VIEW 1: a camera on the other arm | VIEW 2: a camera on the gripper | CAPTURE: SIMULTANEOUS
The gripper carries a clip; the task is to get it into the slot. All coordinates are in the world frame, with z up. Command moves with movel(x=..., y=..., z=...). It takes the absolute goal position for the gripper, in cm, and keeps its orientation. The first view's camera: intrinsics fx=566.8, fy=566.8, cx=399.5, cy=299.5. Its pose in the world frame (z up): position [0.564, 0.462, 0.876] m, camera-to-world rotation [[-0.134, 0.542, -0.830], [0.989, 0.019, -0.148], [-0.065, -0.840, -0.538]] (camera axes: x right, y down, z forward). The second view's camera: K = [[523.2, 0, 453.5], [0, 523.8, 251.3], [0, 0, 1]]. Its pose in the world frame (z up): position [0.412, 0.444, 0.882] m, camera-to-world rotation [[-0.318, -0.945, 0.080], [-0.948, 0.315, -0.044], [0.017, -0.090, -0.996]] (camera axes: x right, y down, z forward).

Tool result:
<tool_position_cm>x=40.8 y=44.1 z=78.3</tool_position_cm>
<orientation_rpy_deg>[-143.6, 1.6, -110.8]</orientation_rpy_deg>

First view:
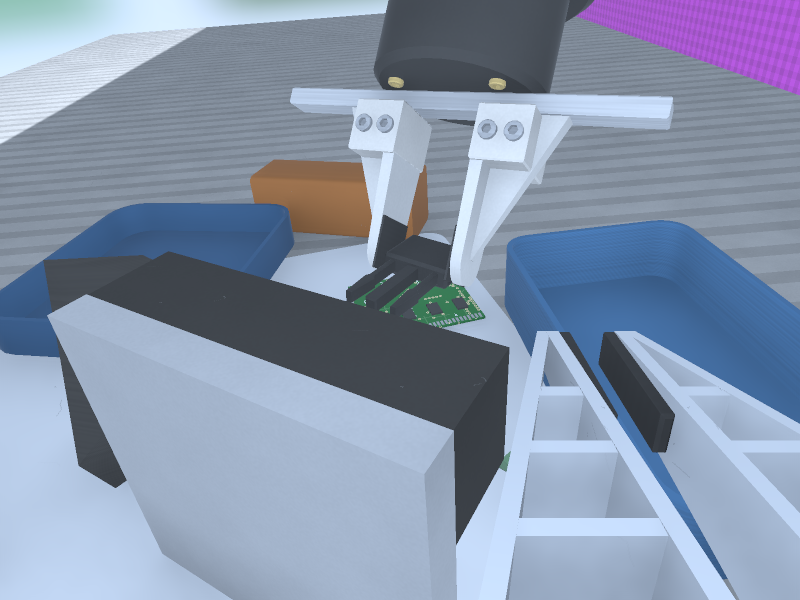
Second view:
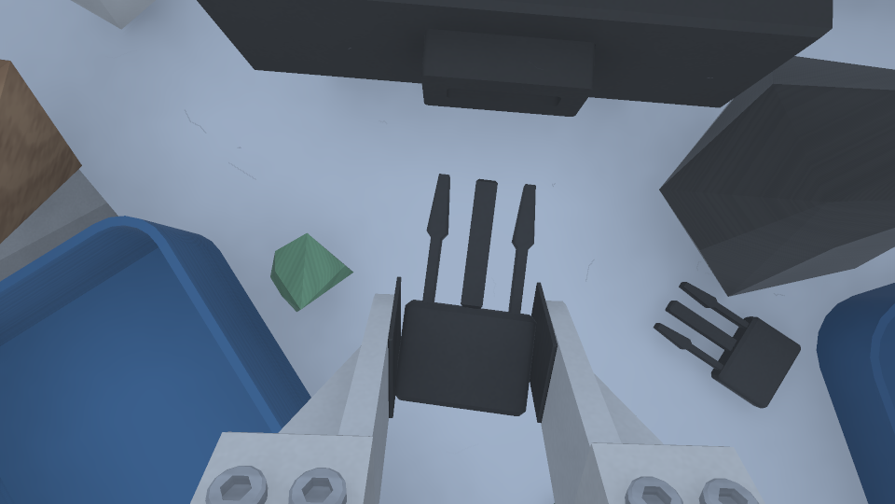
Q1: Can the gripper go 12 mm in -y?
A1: movel(x=40.8, y=42.9, z=78.3)
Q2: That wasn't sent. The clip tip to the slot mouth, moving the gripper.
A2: movel(x=42.1, y=43.4, z=78.6)
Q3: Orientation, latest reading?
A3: [-143.6, 1.6, -110.8]
